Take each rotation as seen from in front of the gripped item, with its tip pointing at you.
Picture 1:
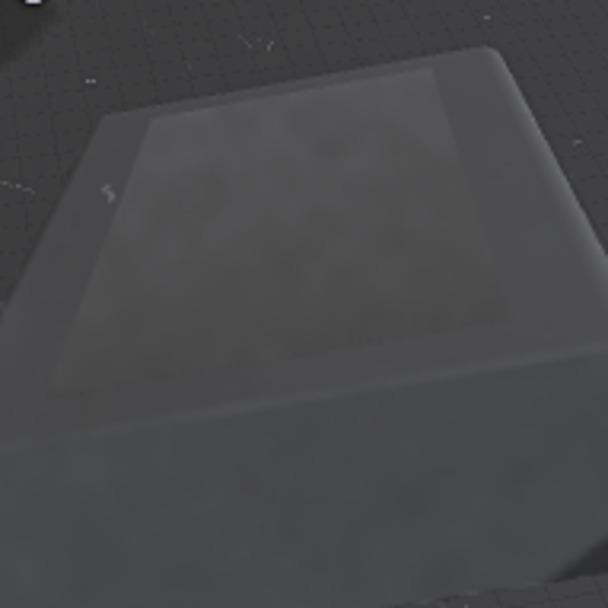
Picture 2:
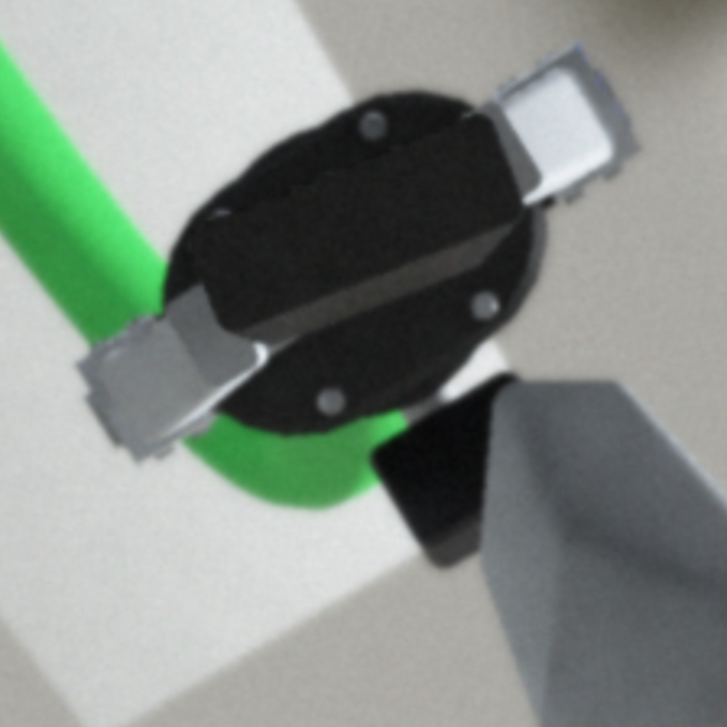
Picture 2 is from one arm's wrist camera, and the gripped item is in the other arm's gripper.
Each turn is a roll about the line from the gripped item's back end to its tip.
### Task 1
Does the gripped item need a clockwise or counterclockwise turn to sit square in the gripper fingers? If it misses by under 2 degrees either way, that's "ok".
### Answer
Counterclockwise
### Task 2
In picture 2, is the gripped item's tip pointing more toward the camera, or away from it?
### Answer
Toward
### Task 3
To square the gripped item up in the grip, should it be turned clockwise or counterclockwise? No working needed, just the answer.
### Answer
Counterclockwise
